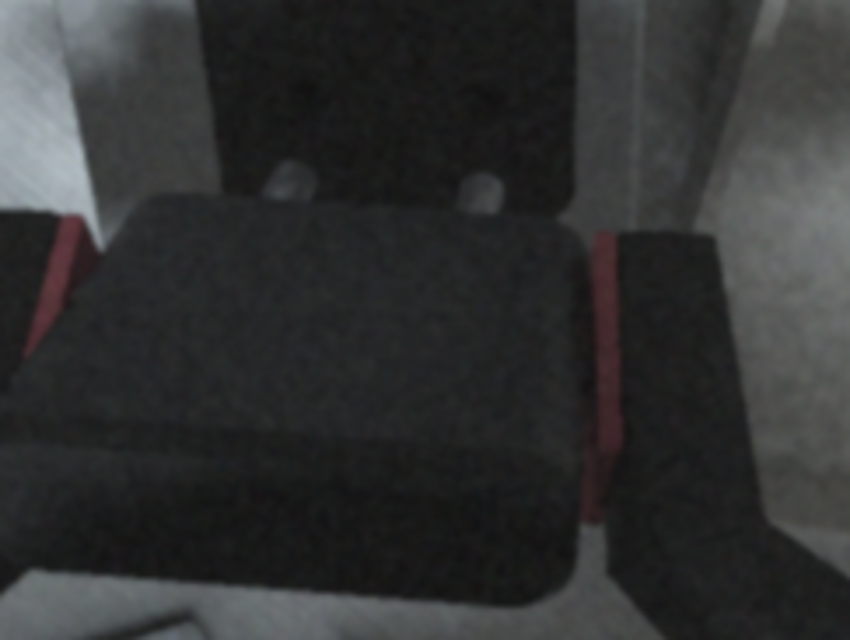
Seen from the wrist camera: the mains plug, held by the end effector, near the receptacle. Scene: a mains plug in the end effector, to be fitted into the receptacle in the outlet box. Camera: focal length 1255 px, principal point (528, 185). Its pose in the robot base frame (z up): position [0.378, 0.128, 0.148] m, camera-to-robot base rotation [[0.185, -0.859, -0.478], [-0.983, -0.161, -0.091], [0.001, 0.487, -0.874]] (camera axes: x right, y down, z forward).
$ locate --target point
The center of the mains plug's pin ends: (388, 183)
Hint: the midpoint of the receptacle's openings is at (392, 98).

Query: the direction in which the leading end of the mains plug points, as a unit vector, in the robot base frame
[-0.02, -0.07, -1.00]

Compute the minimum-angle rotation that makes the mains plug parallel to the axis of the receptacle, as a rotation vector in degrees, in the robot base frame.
[4, -1, 0]

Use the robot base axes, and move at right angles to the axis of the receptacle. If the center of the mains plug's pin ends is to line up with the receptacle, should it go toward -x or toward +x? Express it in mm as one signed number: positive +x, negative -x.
4

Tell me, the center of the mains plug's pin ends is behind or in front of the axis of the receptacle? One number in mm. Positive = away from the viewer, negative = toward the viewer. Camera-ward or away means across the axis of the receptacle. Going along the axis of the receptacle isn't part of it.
4

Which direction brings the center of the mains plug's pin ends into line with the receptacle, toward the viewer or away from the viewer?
toward

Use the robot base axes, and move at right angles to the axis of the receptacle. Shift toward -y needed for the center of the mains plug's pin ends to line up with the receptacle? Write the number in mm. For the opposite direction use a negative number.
-1

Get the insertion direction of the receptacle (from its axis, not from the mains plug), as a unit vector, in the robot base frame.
[0.00, 0.00, -1.00]

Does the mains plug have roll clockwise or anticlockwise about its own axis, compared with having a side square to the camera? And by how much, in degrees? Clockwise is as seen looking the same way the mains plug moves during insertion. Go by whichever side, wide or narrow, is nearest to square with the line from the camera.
17° anticlockwise

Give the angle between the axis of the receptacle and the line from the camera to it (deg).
26

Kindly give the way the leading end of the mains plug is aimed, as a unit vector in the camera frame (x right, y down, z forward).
[0.06, -0.46, 0.89]

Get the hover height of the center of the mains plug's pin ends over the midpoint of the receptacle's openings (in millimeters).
12

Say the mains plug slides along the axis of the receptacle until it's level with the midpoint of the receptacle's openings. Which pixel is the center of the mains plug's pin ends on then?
(399, 131)

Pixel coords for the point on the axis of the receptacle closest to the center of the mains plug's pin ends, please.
(381, 148)

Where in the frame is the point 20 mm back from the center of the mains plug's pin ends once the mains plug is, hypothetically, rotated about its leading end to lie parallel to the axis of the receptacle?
(366, 294)
